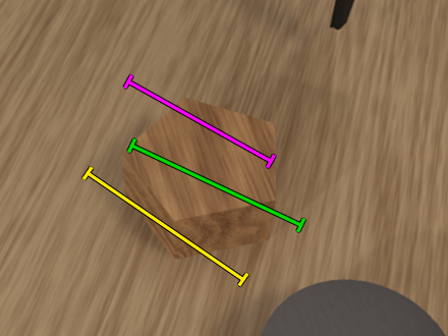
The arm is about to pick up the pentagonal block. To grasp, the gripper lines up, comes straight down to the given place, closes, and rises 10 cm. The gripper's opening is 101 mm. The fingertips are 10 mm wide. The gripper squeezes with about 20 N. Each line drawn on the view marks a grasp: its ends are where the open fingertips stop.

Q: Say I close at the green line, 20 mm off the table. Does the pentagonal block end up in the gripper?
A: Yes.
